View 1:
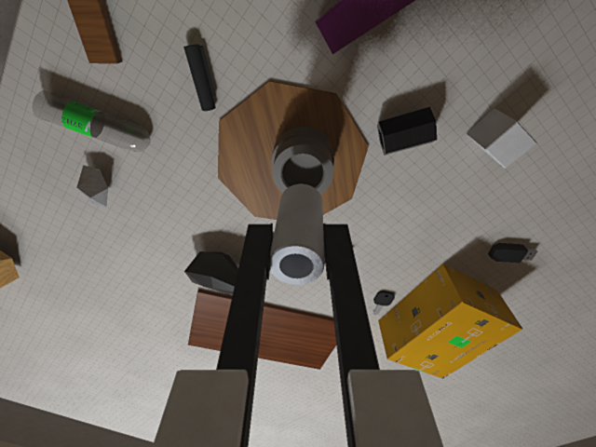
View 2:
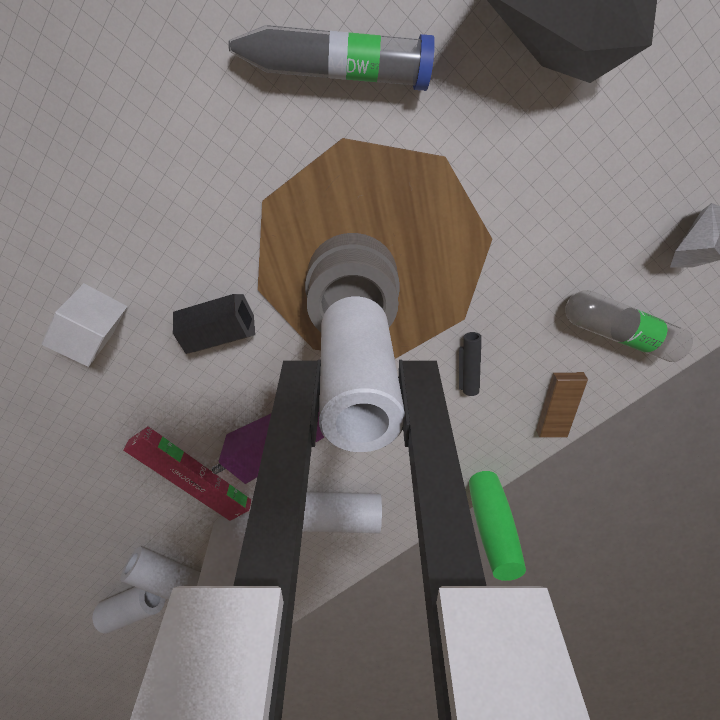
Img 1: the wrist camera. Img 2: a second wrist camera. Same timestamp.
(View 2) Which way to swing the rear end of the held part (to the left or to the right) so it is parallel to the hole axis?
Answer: Left
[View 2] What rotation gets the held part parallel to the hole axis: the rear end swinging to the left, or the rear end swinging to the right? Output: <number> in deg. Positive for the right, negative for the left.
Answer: -2
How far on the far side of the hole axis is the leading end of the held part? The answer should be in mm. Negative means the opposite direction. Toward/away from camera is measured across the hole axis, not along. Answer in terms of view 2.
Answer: -7
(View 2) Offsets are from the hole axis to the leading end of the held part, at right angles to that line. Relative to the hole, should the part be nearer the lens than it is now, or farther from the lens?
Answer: Farther
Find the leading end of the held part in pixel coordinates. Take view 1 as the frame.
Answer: (301, 202)
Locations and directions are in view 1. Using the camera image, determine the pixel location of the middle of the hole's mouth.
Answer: (302, 173)
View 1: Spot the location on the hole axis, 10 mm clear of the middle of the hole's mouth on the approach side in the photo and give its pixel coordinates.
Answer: (302, 180)
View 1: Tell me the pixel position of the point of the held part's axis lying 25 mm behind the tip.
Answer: (299, 225)
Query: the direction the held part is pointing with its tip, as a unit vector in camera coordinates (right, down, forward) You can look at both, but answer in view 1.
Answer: [0.05, -0.58, 0.81]
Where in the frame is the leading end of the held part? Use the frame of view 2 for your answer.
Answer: (354, 325)
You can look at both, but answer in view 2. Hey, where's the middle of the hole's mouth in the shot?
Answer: (352, 305)
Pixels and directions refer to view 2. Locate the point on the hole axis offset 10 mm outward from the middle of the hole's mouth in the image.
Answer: (352, 316)
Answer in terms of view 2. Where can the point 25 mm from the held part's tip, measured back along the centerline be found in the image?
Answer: (357, 359)
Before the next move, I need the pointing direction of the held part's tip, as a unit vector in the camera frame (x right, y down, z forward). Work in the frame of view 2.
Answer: [-0.05, -0.58, 0.81]
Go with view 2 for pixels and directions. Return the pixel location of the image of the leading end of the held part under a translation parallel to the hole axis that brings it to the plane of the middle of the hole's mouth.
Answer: (354, 293)
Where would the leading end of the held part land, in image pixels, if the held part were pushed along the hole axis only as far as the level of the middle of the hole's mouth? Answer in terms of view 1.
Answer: (301, 181)
